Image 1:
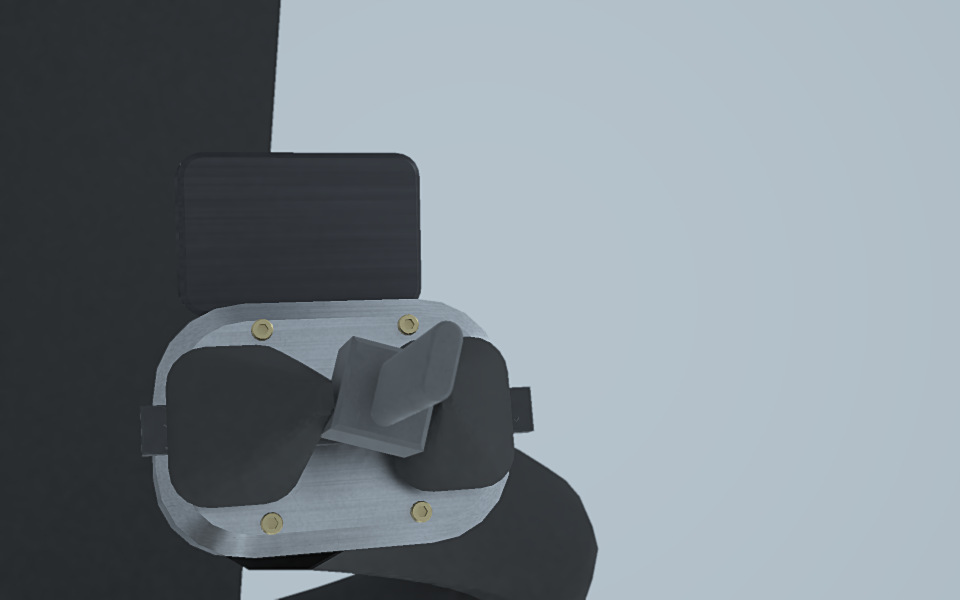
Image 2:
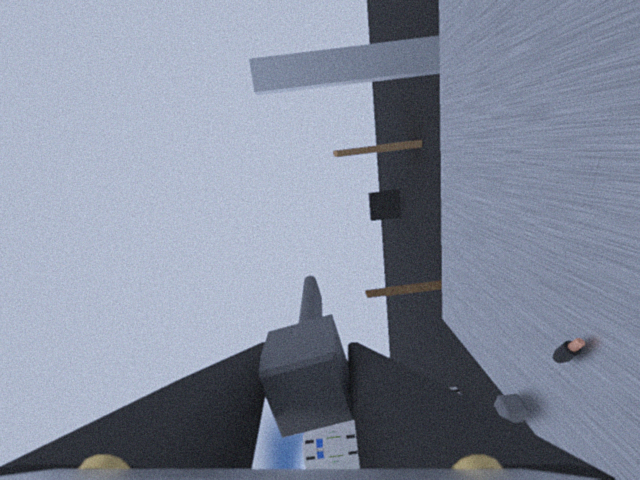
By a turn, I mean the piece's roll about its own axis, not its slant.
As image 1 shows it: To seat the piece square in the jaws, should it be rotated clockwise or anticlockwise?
anticlockwise
